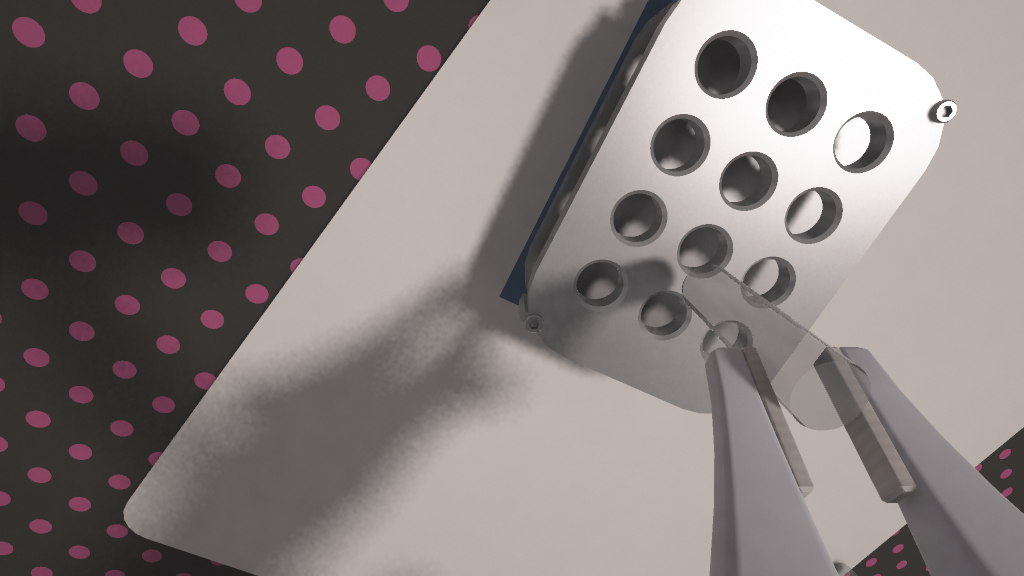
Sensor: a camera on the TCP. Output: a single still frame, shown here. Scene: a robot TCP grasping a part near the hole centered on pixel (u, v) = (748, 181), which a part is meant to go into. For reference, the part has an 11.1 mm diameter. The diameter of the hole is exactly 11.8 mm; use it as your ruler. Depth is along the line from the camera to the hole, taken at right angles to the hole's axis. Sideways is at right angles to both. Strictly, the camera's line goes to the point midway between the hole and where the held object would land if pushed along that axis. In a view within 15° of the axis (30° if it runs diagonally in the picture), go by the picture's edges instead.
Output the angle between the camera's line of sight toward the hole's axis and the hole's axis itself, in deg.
26 degrees
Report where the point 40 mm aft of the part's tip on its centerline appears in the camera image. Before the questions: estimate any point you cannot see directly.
(801, 371)
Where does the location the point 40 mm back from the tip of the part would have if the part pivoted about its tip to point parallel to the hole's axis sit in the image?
(801, 371)
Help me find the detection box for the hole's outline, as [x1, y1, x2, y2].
[723, 155, 774, 206]
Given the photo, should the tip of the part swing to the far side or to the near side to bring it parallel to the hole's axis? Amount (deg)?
0 degrees
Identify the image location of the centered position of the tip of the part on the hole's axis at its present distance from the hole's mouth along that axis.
(773, 188)
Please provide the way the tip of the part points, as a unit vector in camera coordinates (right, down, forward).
[-0.01, -0.33, 0.94]
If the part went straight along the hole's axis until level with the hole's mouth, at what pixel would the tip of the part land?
(687, 271)
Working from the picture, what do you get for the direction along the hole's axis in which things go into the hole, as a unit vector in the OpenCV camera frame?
[-0.01, -0.33, 0.94]
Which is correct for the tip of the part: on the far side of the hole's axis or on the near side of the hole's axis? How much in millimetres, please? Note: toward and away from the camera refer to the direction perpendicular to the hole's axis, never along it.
0 mm
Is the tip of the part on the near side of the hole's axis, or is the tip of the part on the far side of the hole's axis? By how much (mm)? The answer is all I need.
0 mm
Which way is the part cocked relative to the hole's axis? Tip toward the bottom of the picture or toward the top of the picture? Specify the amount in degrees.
0 degrees
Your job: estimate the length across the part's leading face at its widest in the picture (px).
46 px
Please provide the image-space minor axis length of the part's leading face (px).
39 px
